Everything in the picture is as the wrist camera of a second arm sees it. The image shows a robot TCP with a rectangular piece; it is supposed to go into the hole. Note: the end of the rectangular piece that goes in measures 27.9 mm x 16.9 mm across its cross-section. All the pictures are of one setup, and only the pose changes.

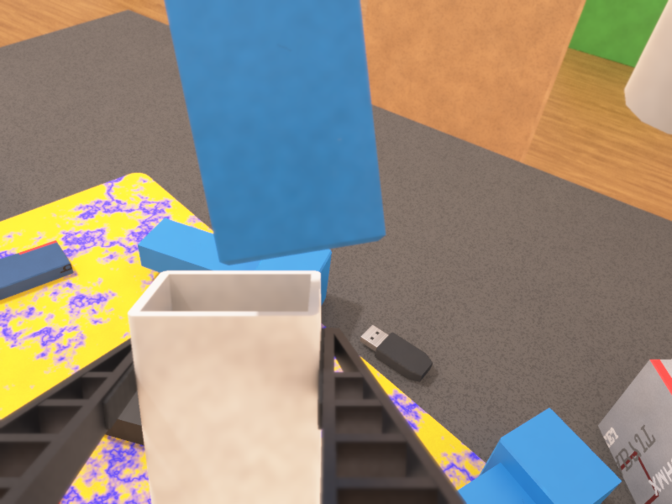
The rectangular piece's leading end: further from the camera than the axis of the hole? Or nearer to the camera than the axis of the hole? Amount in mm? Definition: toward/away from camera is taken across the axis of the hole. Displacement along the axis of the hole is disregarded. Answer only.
Nearer, 5.2 mm
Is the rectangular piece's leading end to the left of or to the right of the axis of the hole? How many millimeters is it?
Right, 13.2 mm
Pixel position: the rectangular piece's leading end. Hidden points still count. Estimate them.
x=301, y=241
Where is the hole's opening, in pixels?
x=232, y=291

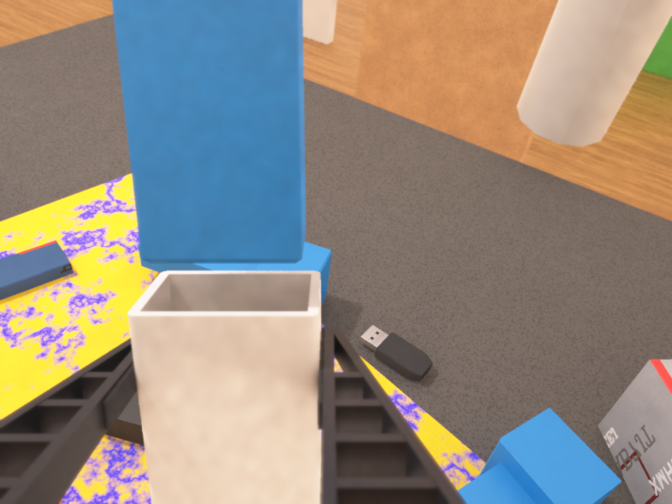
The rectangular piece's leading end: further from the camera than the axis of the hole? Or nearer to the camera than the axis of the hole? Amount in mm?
Further, 0.1 mm
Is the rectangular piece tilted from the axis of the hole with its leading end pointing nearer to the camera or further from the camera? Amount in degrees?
0.0°
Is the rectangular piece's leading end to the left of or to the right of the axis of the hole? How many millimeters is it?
0.0 mm
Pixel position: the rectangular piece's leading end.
x=230, y=250
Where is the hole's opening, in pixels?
x=232, y=291

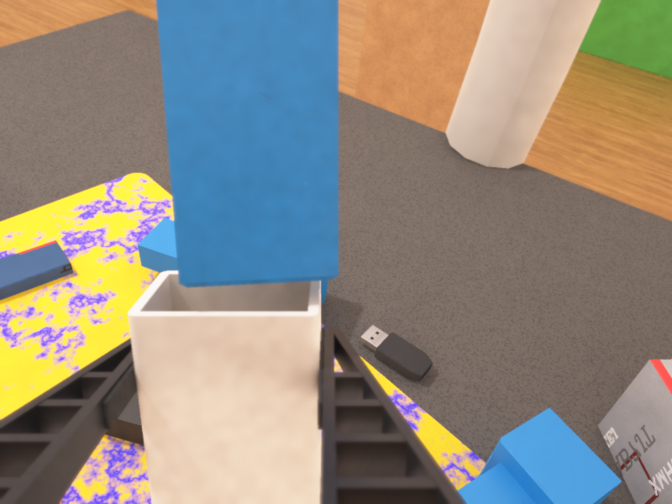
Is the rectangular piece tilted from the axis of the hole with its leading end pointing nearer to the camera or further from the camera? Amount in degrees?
Nearer, 2.7°
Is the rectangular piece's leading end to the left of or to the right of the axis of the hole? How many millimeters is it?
Right, 5.2 mm
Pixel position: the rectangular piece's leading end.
x=259, y=271
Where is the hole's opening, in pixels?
x=232, y=291

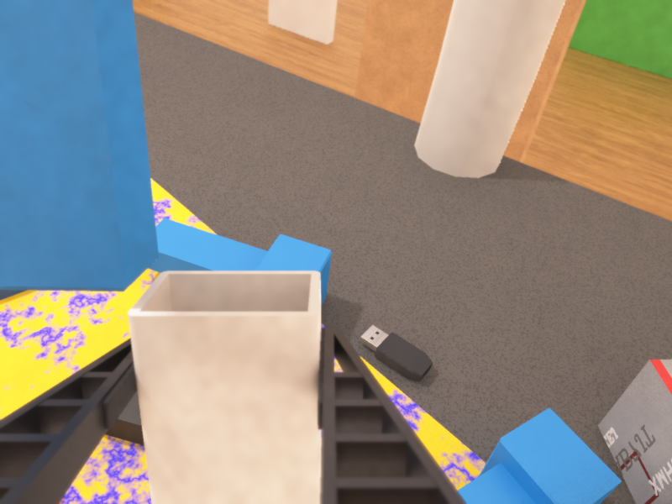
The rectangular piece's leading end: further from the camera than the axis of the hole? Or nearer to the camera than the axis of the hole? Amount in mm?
Further, 10.3 mm
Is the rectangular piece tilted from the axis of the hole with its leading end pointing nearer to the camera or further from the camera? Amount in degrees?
0.0°
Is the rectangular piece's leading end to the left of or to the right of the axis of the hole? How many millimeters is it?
Left, 28.8 mm
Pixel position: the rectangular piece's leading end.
x=73, y=276
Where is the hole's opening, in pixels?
x=232, y=291

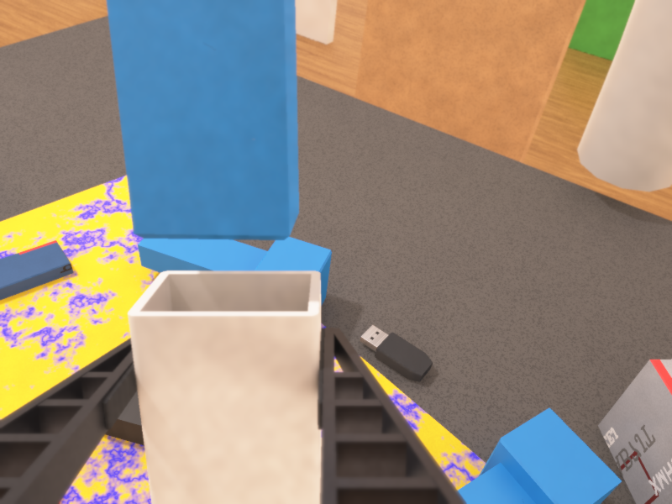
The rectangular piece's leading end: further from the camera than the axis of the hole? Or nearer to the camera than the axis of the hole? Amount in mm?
Further, 3.5 mm
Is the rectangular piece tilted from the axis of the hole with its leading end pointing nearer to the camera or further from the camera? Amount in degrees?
0.0°
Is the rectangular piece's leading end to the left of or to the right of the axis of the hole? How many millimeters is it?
Left, 1.2 mm
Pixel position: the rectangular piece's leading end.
x=222, y=228
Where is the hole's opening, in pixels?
x=232, y=291

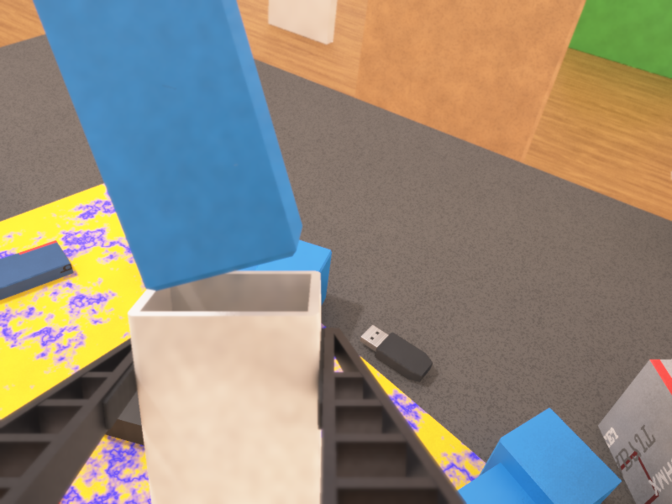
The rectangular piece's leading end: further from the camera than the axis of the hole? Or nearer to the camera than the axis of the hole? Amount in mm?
Further, 0.3 mm
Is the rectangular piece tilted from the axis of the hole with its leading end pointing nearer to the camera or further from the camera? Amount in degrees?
Nearer, 4.2°
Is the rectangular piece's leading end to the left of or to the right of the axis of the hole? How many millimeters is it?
Right, 0.1 mm
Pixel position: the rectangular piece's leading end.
x=231, y=261
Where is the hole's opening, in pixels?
x=232, y=291

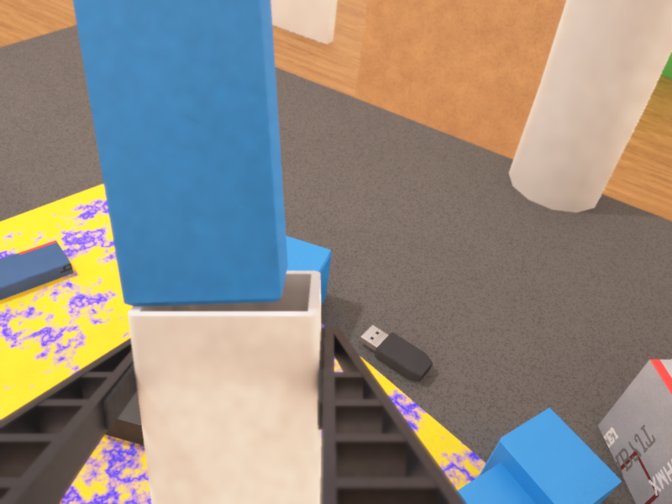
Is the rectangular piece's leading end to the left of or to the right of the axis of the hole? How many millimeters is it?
Left, 3.7 mm
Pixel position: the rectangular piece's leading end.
x=212, y=288
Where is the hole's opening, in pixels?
x=232, y=291
